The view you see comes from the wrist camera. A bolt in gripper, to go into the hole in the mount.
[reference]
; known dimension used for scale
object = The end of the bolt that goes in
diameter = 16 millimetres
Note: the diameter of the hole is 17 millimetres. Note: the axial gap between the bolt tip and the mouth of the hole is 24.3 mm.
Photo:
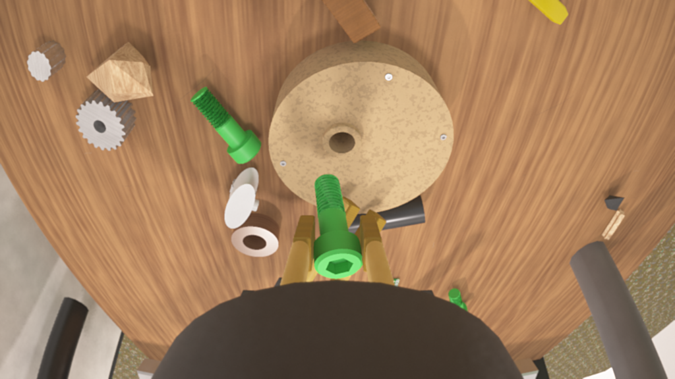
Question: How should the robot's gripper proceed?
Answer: Swing the bolt's rear end 5.7 degrees left, pivoting on its tip. Move the bolt 10.1 mm right and 12.8 mm toward the camera. Then guide it straight in.

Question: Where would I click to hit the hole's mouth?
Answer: (342, 142)

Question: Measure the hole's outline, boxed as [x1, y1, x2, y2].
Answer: [328, 132, 355, 153]

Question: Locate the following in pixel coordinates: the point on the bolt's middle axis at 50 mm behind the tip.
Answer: (336, 247)

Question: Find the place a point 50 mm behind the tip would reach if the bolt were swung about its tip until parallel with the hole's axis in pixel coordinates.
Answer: (326, 247)

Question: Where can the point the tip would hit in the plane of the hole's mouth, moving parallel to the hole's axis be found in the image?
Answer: (326, 158)

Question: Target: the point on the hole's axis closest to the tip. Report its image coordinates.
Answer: (343, 166)
